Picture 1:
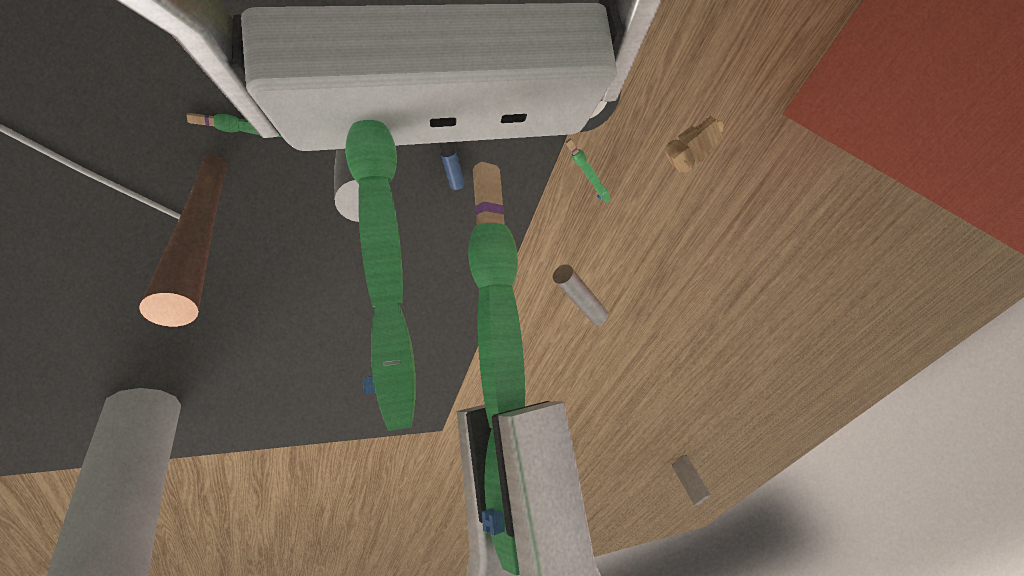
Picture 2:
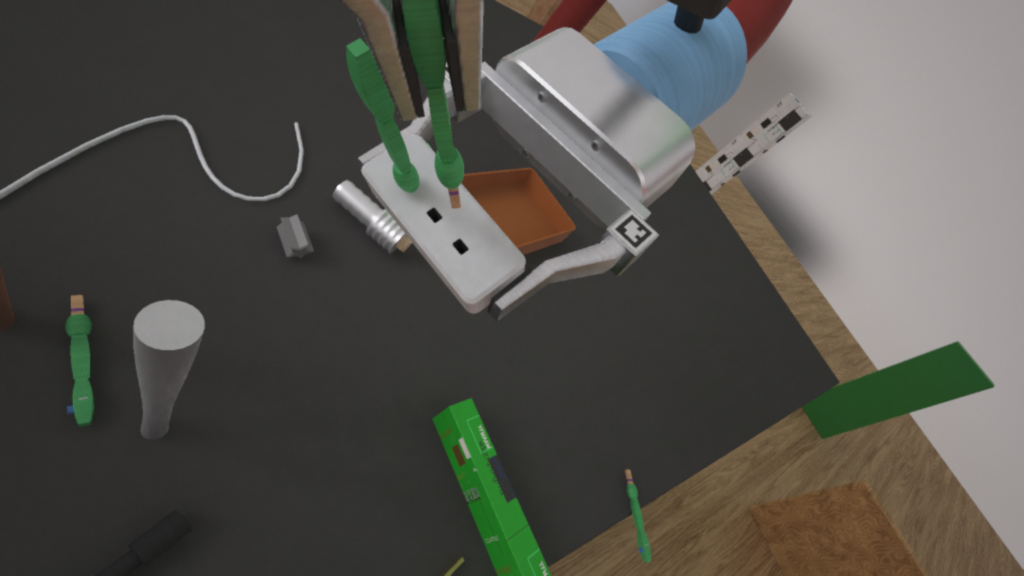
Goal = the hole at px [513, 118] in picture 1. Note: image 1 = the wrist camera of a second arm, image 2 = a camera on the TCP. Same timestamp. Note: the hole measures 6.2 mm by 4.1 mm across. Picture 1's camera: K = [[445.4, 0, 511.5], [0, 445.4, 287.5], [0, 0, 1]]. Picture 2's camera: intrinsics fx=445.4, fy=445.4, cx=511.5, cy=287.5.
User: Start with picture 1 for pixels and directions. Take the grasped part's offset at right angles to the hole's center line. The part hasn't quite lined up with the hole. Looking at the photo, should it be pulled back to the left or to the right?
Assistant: It should be pulled back to the right.
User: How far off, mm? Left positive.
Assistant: 7.8 mm
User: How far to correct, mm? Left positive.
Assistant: -7.8 mm
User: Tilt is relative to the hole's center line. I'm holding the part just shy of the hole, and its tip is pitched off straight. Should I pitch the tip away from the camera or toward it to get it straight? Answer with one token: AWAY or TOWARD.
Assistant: TOWARD
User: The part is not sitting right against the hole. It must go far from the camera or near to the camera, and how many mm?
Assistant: Far from the camera, by 7.9 mm.
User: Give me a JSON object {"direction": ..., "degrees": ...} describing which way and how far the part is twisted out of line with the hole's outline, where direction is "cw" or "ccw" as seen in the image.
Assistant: {"direction": "cw", "degrees": 30.7}
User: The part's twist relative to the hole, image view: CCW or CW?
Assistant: CW
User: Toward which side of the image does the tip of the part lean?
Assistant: Right
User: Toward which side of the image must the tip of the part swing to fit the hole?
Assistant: Left
